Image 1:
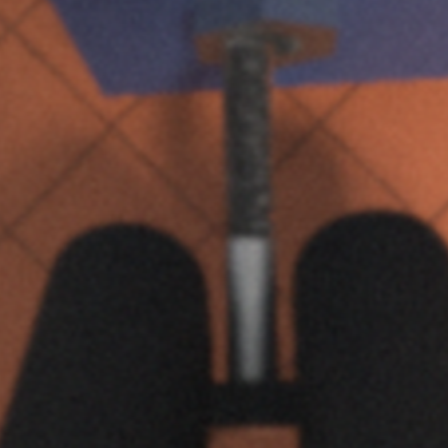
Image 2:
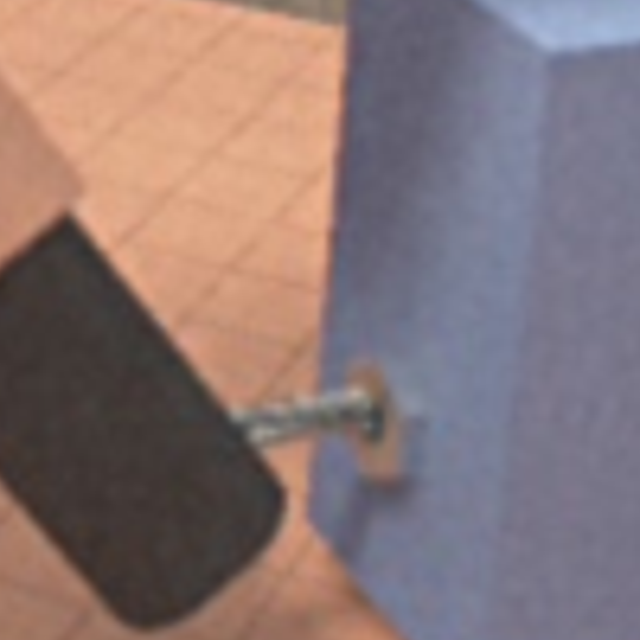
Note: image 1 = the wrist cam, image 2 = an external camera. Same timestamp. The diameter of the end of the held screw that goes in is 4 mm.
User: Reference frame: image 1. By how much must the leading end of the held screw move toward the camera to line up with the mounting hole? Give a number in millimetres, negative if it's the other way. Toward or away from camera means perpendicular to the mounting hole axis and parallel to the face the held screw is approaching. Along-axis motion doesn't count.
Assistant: -0.3
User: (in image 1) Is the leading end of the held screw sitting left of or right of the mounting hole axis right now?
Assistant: Left
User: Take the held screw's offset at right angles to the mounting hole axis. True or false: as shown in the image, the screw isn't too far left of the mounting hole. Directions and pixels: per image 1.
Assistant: False
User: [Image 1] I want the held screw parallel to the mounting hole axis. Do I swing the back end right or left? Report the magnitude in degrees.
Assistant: Right, 1°
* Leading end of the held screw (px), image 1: [246, 48]
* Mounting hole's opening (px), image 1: [266, 46]
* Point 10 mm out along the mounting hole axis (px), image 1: [271, 177]
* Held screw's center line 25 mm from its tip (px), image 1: [253, 381]
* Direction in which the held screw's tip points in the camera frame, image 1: [-0.02, -1.00, 0.07]
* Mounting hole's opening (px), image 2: [370, 418]
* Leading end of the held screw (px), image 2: [360, 408]
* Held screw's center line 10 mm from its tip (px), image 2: [260, 424]
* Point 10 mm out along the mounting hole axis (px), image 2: [269, 436]
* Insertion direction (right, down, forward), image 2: [0.93, -0.07, 0.37]
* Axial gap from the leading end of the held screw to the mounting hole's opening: 0.2 mm
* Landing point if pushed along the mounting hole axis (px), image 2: [362, 407]
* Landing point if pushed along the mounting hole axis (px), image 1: [246, 46]
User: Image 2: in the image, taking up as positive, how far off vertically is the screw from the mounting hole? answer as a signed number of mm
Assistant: +1.1 mm
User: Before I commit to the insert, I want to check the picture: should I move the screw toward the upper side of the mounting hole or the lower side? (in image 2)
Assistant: Move it toward the lower side in the picture.
